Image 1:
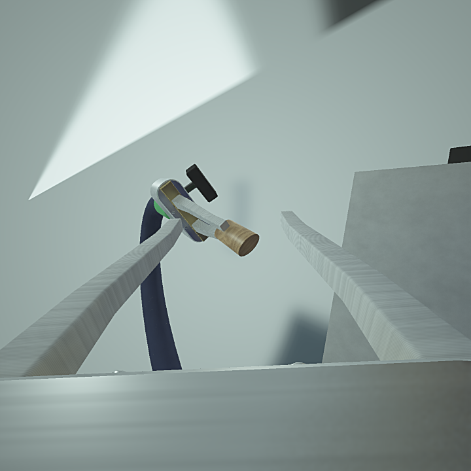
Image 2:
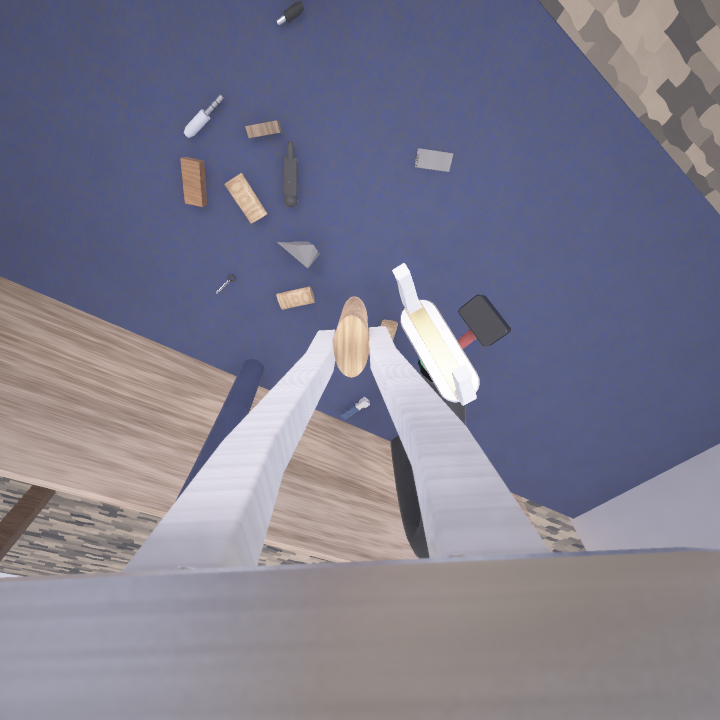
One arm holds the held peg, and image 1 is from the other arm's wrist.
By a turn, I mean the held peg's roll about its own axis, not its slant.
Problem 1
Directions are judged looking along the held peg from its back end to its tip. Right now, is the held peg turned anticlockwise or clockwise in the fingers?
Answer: clockwise
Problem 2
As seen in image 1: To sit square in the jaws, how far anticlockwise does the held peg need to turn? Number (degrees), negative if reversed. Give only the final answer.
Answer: -5
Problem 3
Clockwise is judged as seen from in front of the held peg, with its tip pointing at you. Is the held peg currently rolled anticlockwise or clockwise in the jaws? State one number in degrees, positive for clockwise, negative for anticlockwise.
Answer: -5
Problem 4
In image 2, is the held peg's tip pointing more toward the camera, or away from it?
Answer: away
